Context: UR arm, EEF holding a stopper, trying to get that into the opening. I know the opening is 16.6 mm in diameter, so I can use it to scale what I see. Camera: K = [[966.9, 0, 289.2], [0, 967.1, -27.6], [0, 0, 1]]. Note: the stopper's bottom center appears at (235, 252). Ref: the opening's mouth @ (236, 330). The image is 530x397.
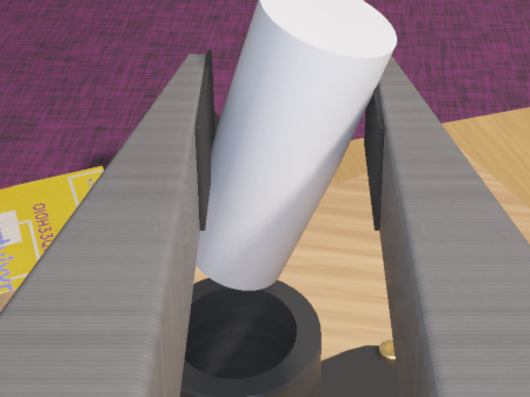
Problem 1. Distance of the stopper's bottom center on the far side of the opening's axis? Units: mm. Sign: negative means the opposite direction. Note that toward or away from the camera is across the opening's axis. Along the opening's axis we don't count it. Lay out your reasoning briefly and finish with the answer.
Bottom at (235, 252), opening at (236, 330)
Gap along the axis ≈ 11.5 mm
Pushed straight in, it lands at (237, 317)
Its miss has a component of 12.6 px farther from the camera
Scale that way ≈ 5.43 px/mm
Offset = 12.6 / 5.43 = 2.3 mm
Final answer: +2.3
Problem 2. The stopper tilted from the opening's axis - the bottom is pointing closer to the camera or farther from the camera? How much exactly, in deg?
2° farther
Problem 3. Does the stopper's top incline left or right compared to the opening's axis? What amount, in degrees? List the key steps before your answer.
Bottom at (235, 252)
30 mm back along its center line: (307, 69)
If it were straight, that would be at (229, 58)
The difference has a component of 77.6 px right
At about 8.24 px/mm, that's 77.6 / 8.24 = 9.4 mm
Its top leans asin(9.4 / 30) = 18° that way, so its bottom points left
Final answer: 18° right
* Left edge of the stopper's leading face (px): (187, 242)
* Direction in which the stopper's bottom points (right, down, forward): [-0.32, 0.86, 0.40]
